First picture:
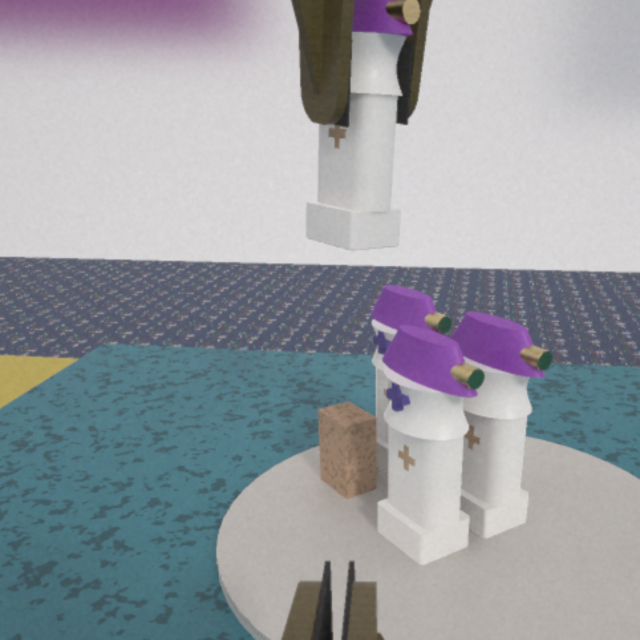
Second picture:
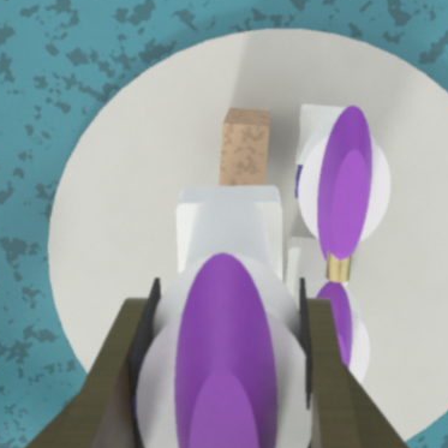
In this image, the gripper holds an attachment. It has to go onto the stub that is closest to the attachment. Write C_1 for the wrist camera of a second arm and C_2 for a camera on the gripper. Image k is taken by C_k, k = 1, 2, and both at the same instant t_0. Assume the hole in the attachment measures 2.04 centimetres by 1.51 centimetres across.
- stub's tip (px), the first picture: (346, 413)
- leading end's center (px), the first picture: (351, 241)
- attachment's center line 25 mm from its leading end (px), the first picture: (354, 162)
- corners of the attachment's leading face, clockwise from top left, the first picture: (304, 237), (352, 233), (400, 246), (351, 251)
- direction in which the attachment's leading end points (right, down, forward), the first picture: [-0.05, 0.90, 0.42]
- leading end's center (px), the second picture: (230, 243)
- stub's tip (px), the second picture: (243, 156)
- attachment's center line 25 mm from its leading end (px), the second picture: (229, 293)
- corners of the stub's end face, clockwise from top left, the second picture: (222, 123), (269, 126), (264, 188), (218, 185)
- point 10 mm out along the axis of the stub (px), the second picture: (242, 163)
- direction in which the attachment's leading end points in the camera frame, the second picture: [-0.02, -0.25, 0.97]
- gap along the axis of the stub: 64.2 mm
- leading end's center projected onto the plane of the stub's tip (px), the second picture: (243, 172)
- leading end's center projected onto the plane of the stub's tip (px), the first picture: (354, 417)
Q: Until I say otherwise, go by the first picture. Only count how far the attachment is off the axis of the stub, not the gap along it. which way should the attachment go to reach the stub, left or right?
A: left
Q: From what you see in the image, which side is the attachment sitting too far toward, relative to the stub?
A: The right
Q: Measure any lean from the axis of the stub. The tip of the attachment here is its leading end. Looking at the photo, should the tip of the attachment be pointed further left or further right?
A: It should be pointed further right.
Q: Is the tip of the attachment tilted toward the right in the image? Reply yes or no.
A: no
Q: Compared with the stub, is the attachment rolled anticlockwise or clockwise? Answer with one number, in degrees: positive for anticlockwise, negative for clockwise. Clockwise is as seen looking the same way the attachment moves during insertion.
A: 5
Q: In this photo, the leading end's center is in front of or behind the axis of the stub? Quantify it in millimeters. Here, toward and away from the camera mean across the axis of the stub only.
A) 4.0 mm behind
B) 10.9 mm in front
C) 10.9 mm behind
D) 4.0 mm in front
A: D
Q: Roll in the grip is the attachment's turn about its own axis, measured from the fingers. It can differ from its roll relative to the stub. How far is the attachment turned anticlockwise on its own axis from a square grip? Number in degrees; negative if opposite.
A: 0
